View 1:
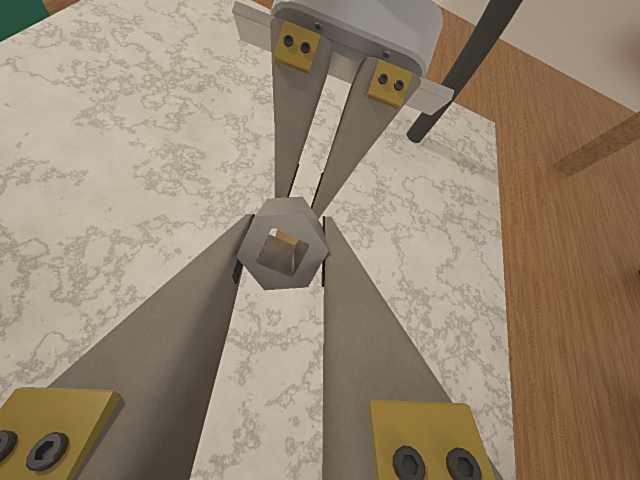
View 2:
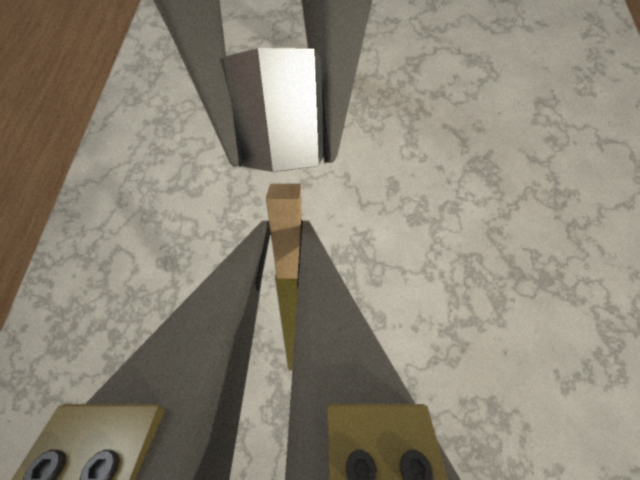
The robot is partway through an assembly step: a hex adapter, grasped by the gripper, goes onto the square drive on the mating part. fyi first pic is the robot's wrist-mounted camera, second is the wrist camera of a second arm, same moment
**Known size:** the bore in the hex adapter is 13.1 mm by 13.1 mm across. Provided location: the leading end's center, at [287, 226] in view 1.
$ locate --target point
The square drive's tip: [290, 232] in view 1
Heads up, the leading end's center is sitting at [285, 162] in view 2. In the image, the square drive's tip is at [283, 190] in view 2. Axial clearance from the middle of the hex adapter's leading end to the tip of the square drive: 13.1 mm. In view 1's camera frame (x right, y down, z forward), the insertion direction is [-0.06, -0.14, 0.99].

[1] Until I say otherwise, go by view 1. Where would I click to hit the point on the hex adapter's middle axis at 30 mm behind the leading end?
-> [282, 253]
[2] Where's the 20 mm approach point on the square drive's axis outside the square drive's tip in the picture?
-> [288, 238]
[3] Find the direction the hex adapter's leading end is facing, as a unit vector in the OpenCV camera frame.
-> [-0.05, -0.32, 0.95]
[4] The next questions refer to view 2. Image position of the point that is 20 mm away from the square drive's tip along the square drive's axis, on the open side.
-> [279, 138]
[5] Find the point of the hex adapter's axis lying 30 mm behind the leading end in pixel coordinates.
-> [275, 58]
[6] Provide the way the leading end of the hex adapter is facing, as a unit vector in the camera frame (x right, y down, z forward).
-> [0.05, 0.89, 0.46]
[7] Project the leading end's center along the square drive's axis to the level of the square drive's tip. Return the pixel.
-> [287, 195]
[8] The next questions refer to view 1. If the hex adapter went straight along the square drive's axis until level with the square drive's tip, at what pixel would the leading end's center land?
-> [289, 224]
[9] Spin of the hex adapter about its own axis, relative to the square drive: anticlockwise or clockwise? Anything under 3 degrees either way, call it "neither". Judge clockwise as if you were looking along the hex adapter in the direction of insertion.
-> Clockwise
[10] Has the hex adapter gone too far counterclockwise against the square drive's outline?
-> No
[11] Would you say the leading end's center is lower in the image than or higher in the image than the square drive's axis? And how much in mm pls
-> Higher, 4.2 mm
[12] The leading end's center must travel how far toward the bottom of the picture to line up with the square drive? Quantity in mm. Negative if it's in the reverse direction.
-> 4.2
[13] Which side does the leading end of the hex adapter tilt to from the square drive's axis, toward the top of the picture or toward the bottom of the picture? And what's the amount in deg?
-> Up, 11 degrees
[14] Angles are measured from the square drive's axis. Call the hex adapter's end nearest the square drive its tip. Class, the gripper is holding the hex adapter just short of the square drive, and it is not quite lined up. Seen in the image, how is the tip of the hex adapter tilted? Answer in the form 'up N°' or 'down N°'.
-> up 11°
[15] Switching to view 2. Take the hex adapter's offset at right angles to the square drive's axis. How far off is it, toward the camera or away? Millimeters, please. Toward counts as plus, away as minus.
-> +4.1 mm
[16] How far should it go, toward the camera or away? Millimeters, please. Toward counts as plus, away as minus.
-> -4.1 mm
